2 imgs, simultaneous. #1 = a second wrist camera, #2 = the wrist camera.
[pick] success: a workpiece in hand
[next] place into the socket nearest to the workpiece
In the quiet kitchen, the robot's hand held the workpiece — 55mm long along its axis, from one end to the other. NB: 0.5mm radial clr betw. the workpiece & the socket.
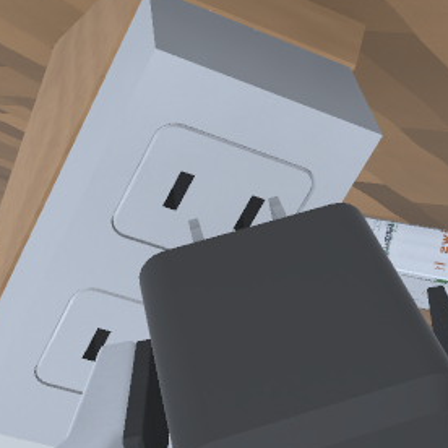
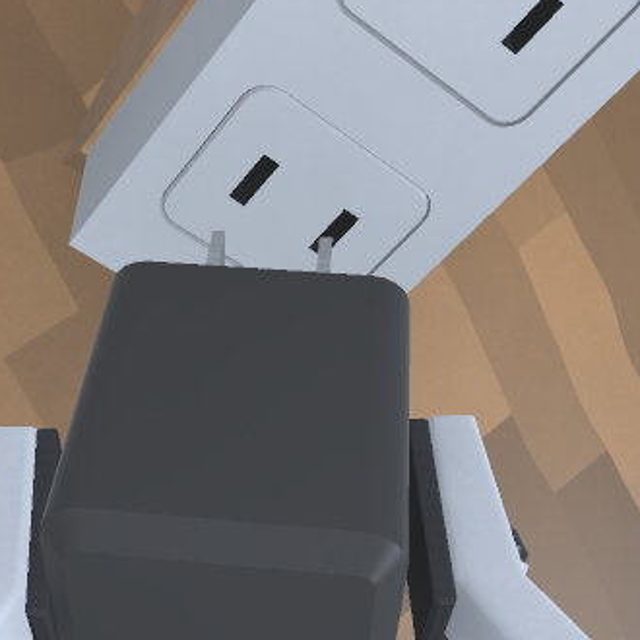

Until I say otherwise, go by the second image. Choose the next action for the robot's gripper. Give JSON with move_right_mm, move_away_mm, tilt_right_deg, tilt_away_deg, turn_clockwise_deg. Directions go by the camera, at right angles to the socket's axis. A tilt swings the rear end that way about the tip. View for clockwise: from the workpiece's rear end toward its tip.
{"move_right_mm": 2.9, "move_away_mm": -1.1, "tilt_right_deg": 5, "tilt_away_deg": -2, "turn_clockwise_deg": 36}
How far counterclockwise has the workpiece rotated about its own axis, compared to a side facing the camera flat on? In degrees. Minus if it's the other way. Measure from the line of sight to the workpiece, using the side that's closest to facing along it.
5.3
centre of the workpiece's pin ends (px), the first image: (236, 223)
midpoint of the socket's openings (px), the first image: (214, 202)
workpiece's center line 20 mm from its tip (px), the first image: (265, 301)
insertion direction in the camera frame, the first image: [-0.14, -0.47, 0.87]
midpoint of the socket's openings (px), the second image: (294, 207)
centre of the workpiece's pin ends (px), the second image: (271, 254)
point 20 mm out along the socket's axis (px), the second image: (298, 303)
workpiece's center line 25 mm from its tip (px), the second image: (251, 394)
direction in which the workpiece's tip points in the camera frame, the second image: [0.12, -0.71, 0.70]
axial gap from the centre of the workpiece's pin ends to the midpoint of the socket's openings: 8.5 mm
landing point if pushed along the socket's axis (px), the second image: (271, 215)
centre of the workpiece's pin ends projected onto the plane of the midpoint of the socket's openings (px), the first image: (230, 193)
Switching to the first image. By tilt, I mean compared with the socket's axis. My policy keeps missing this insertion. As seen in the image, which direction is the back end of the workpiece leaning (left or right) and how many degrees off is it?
Right, 5.3 degrees
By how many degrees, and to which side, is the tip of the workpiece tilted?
5.3° to the left
